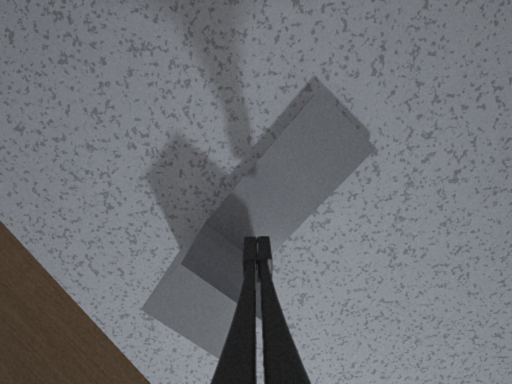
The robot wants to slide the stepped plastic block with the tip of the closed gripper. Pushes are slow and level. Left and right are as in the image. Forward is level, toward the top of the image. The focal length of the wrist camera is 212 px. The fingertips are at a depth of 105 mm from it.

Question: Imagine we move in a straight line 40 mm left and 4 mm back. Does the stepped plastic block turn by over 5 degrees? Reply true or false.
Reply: true
